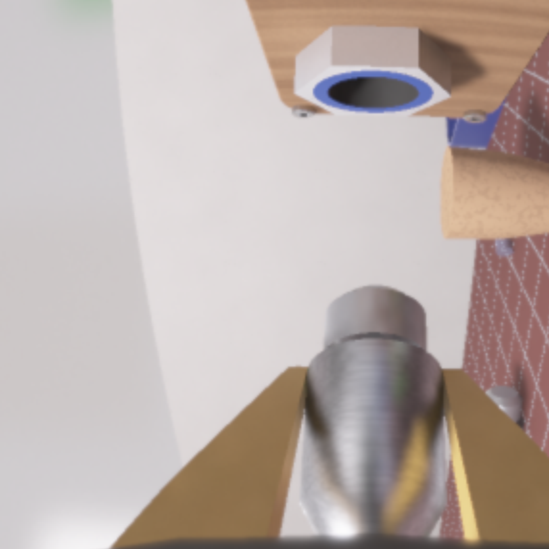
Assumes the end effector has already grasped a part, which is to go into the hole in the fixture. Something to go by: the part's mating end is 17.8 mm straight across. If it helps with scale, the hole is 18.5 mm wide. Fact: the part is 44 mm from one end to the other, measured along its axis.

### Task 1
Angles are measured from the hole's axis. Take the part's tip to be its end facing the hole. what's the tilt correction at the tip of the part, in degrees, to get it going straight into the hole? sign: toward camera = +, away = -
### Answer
+33°

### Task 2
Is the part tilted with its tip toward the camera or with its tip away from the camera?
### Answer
It's tilted 33° with its tip away from the camera.

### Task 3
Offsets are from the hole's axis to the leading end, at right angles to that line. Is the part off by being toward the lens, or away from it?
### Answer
Toward the lens, 9.8 mm.

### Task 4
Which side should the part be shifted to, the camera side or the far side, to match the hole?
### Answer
The far side, 9.8 mm.

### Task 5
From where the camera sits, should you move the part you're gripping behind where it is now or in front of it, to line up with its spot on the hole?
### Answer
Behind

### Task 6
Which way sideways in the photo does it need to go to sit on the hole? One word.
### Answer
left

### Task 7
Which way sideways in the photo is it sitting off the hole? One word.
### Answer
right

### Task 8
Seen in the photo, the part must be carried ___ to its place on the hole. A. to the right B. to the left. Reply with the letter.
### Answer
B
